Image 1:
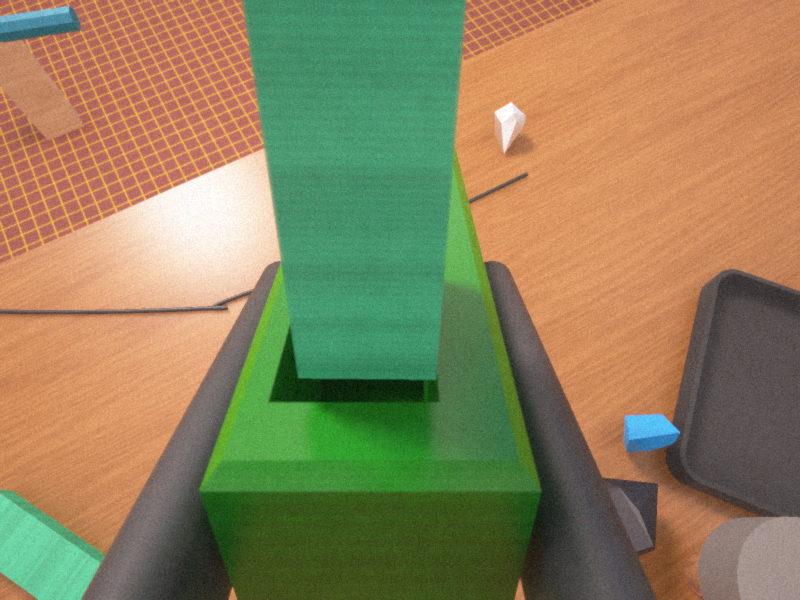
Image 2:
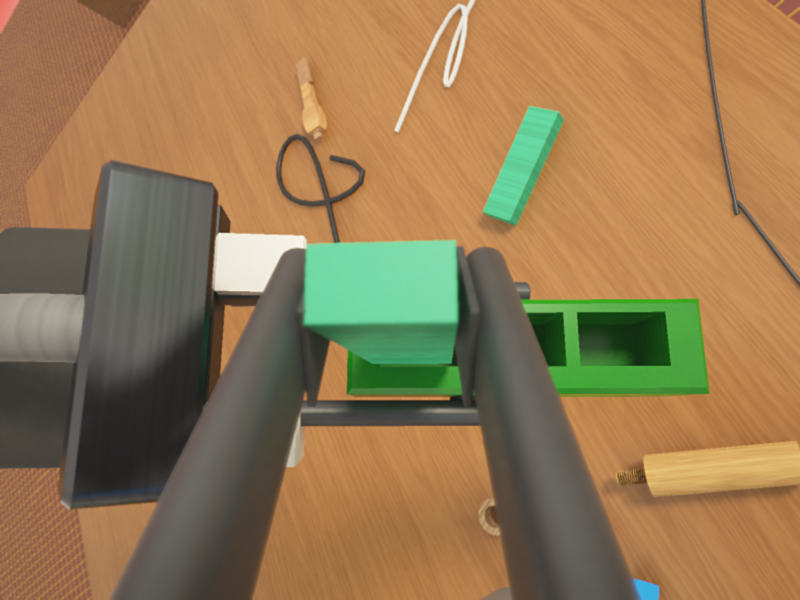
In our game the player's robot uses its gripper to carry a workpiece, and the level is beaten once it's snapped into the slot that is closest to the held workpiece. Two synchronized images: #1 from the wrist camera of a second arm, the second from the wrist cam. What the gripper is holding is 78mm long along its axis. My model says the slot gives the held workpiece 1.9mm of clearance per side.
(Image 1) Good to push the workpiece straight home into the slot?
No. Swing the workpiece's rear end 3° away from the viewer, pivoting on its tip. Shift the workpiece 2.1 mm away from the viewer. Then push it straight in.

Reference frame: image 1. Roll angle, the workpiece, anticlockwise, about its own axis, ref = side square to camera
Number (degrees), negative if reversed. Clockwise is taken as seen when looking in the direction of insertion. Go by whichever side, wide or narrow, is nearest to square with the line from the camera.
-3

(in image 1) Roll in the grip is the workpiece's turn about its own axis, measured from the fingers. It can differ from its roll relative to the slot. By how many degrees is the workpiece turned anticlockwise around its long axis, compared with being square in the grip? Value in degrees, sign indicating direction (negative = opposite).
0

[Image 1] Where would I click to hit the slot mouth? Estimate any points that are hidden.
(362, 318)

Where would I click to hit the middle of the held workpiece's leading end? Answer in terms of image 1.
(372, 303)

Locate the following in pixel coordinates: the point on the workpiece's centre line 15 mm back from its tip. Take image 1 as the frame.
(369, 172)

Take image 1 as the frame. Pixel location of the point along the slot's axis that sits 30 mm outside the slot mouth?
(347, 25)

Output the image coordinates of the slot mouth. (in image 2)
(418, 339)

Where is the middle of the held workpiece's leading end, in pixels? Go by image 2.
(412, 342)

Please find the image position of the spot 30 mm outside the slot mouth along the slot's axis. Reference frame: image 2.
(419, 323)

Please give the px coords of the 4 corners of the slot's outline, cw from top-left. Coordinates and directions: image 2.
(375, 313), (462, 312), (463, 366), (374, 366)

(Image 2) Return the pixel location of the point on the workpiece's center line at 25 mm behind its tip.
(405, 331)

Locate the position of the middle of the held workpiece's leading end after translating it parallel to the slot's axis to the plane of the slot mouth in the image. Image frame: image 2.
(412, 344)

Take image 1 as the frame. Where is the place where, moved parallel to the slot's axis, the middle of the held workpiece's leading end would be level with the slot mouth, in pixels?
(373, 329)

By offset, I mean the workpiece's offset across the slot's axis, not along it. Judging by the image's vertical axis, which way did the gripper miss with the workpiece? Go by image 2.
Down

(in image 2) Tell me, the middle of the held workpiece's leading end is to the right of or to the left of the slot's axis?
Left

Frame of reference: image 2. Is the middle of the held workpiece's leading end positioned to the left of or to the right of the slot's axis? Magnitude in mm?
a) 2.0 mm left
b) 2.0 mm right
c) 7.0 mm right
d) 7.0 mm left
a

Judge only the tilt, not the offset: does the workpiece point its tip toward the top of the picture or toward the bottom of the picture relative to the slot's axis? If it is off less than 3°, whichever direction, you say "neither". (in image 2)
neither
